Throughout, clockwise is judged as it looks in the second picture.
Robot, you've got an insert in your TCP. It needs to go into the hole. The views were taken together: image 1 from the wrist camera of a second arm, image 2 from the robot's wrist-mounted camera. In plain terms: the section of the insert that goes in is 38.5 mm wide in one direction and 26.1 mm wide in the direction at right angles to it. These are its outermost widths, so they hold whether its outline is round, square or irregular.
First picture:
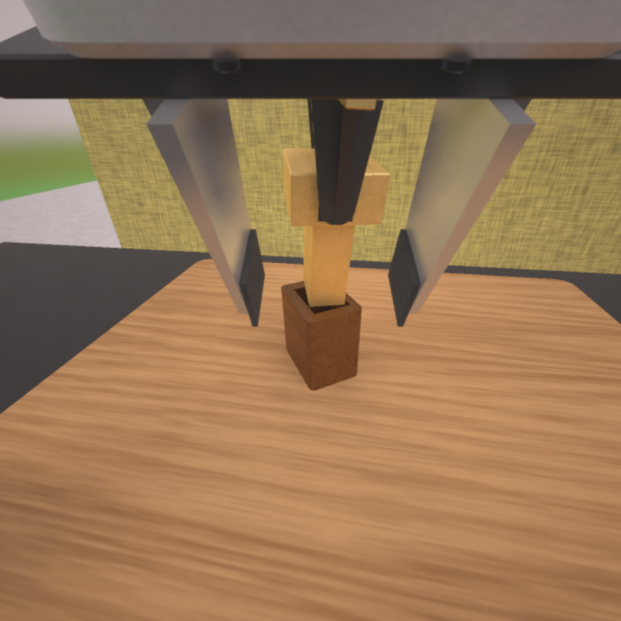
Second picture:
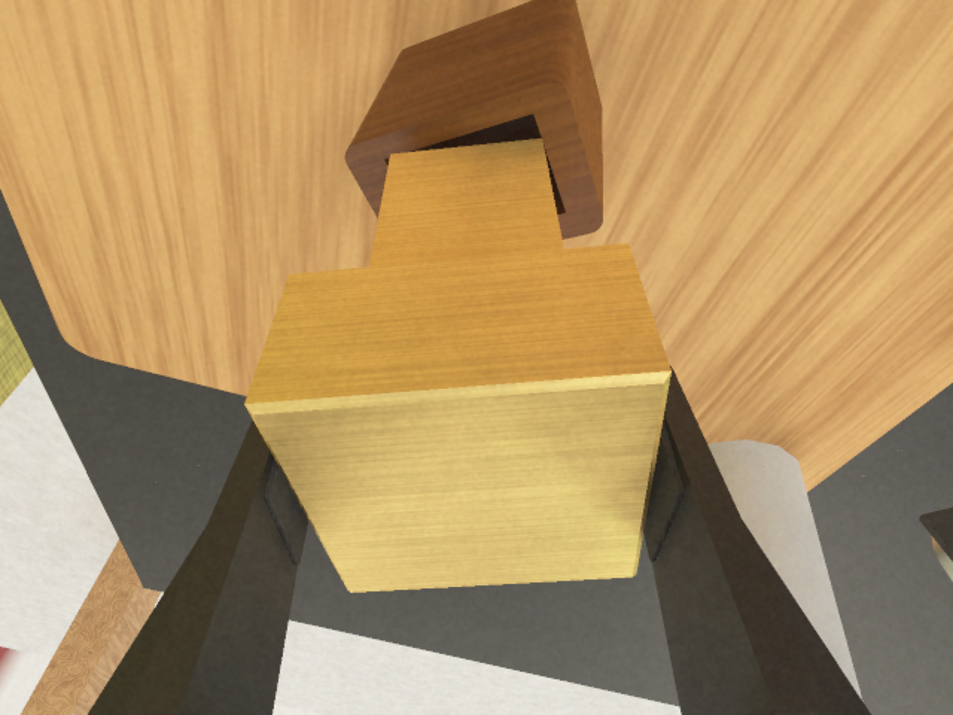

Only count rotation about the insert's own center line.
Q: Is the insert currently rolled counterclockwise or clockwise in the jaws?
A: Counterclockwise

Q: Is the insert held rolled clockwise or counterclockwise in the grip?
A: Counterclockwise
